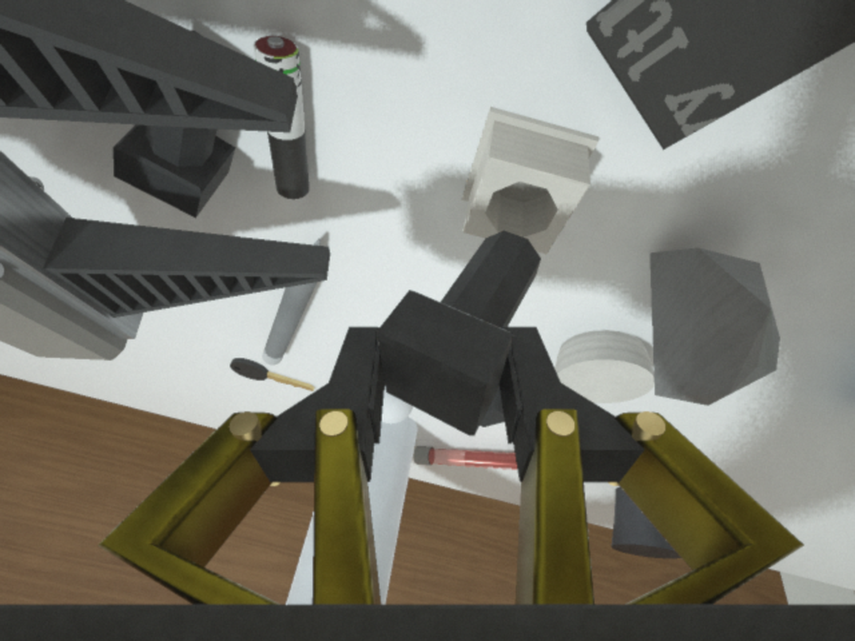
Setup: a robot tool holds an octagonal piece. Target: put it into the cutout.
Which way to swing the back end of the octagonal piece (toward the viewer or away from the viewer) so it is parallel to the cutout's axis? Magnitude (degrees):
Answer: 5.3 degrees away

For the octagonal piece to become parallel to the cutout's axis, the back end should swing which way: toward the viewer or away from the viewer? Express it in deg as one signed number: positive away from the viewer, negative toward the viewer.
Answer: 5.3

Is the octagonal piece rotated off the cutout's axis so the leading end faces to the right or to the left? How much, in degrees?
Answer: 18.9 degrees right

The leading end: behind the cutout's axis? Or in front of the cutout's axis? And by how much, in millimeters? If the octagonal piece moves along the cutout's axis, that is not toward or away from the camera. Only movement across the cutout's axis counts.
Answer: 5.3 mm behind

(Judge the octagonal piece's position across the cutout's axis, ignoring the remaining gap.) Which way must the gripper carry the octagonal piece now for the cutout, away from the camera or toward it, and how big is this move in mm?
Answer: Toward the camera, 5.3 mm.
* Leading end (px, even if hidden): [511, 256]
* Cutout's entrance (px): [520, 211]
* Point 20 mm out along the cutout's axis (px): [516, 266]
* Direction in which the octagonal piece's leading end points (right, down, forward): [0.49, -0.69, 0.53]
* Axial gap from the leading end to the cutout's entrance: 11.5 mm
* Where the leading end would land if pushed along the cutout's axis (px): [513, 226]
